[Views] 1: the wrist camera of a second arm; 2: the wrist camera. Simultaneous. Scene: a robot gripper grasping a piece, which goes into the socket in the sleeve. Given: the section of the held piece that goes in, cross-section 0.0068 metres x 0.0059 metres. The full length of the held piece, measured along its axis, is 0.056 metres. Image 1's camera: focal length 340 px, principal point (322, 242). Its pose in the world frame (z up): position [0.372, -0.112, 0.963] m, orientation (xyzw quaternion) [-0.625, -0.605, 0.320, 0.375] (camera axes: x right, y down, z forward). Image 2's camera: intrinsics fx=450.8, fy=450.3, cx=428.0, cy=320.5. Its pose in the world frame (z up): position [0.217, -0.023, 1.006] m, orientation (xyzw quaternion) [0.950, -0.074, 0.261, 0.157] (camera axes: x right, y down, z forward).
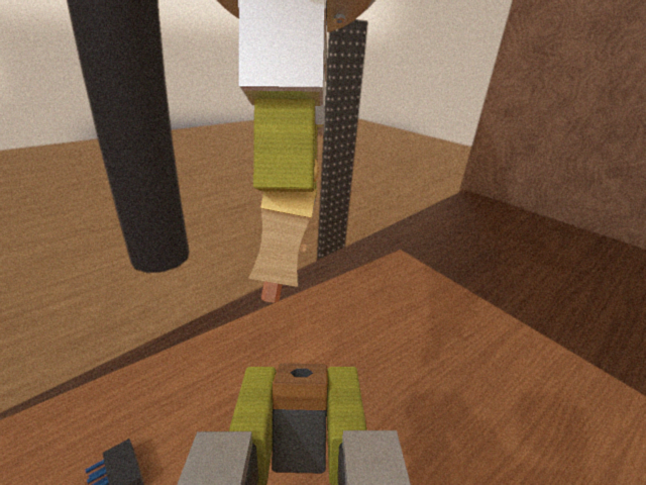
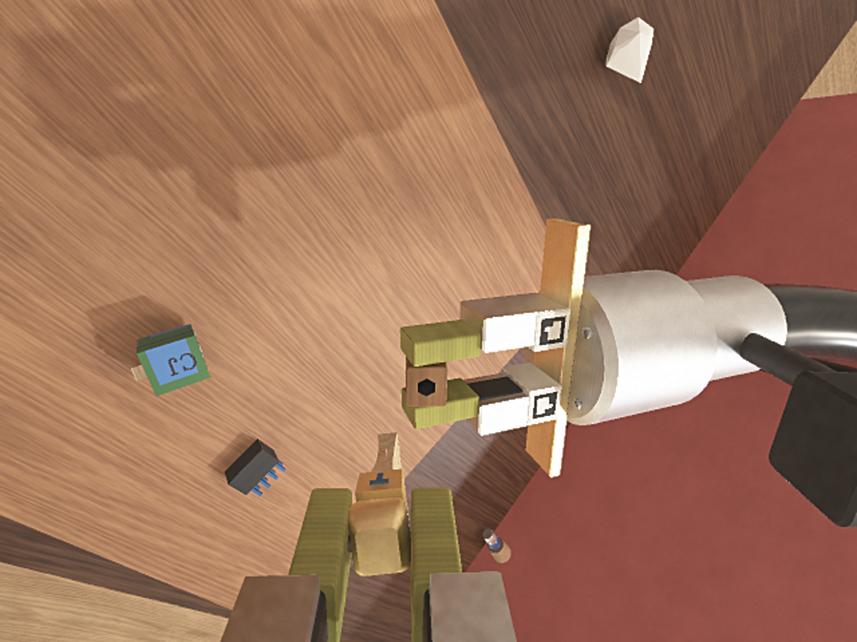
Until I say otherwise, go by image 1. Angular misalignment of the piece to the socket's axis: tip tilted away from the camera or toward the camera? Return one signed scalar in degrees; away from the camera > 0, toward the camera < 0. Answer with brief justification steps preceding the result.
If it were straight, the piece would be seen about 78° from end-on
It's seen about 78° from end-on
Its back end leans 78 - 78 = 0°
Answer: 0
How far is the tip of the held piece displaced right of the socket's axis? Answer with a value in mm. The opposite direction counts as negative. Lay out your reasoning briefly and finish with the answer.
Tip at (269, 300), socket at (301, 372)
Gap along the axis ≈ 21.8 mm
Pushed straight in, it lands at (269, 357)
Its miss has a component of 32.3 px left
Scale that way ≈ 2.78 px/mm
Offset = 32.3 / 2.78 = 11.6 mm
Answer: -11.6
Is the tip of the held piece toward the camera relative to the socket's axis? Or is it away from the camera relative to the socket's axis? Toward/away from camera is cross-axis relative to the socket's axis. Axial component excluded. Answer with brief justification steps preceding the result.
Image 1: tip at (269, 300), socket at (301, 372)
Image 2: tip at (391, 448), socket at (426, 387)
Let g be the gap along the axis, d the offset away from image 1's camera, and s the offset to the right in image 1
s ≈ -11.6 mm
In image 1 it looks 25.6 mm out along the axis: 0.92 g + 0.4 d + 0.02 s = 25.6
In image 2 it looks -14.7 mm across the axis (right is positive): -1.0 d = -14.7
Solving: g = 21.7 mm, d = 14.7 mm
Answer: Away
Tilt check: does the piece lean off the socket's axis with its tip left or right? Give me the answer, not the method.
Left
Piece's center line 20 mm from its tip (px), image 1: (279, 248)
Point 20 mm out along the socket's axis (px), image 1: (302, 314)
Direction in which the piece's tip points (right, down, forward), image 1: [-0.18, 0.98, 0.01]
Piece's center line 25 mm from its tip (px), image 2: (386, 484)
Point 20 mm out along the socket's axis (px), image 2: (429, 413)
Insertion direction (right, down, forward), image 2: [-0.05, -0.33, 0.94]
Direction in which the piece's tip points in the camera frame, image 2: [-0.02, -0.17, 0.98]
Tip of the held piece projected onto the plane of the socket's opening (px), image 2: (393, 416)
